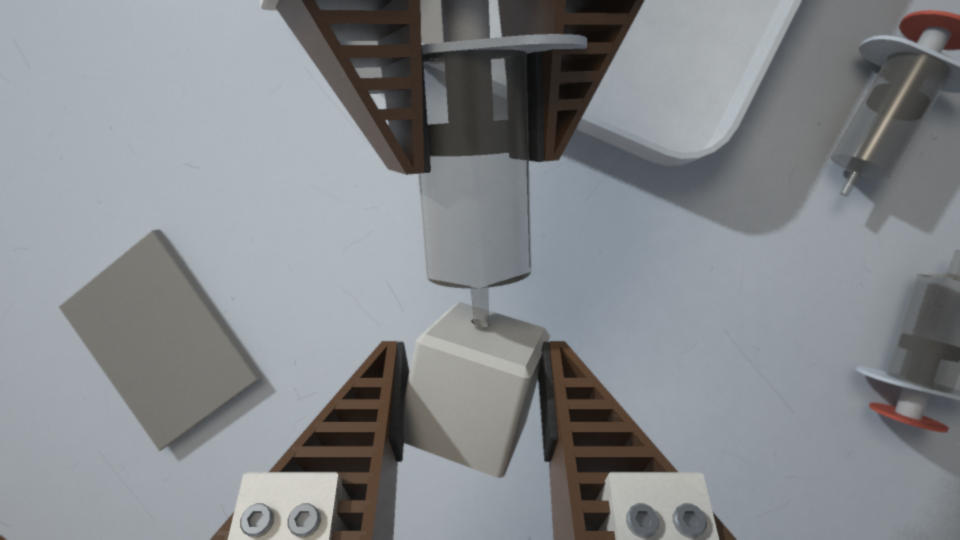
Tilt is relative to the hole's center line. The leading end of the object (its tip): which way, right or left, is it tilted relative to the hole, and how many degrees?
Right, 15°
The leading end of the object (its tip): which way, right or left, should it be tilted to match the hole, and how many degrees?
Left, 15°
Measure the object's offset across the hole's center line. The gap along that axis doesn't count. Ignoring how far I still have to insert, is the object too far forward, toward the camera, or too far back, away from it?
It's too far forward.
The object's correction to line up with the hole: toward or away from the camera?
Away
